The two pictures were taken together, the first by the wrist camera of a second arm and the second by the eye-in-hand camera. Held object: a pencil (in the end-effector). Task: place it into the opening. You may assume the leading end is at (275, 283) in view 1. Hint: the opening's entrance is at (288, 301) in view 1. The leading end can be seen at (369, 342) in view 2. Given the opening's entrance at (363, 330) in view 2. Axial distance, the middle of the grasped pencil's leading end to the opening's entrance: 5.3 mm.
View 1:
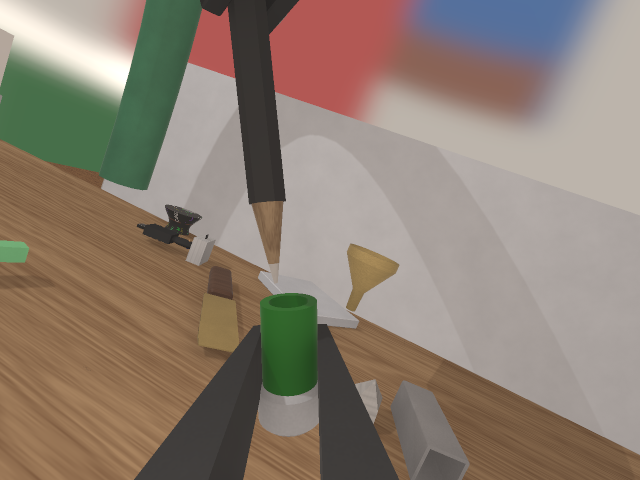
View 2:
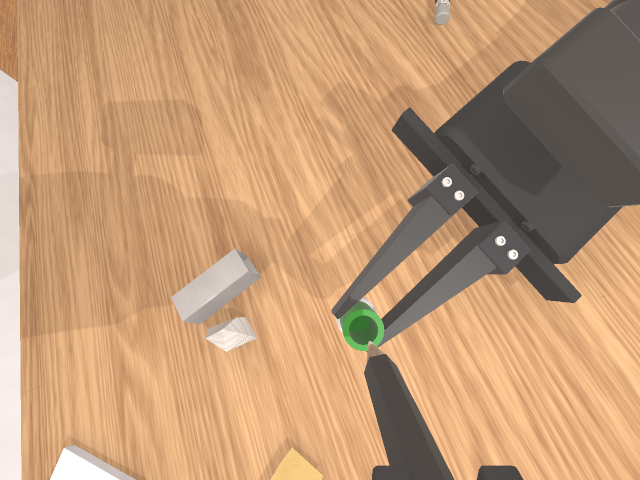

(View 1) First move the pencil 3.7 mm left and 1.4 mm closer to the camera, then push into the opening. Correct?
Not yet. That move goes the wrong way. Tilt the pencil's tail end 5° right and 5° closer to the camera, pivoting on its leading end. Shift the pencil 3.7 mm right and 1.4 mm closer to the camera. Then guide it straight in.
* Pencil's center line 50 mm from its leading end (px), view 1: (258, 112)
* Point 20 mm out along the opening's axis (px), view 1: (287, 234)
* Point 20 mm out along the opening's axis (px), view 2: (370, 342)
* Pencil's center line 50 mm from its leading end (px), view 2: (398, 416)
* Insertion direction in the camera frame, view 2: [0.00, 0.04, 1.00]
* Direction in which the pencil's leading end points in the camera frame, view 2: [0.00, -0.07, 1.00]
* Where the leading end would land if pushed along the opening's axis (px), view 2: (367, 338)
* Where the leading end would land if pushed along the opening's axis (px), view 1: (276, 300)
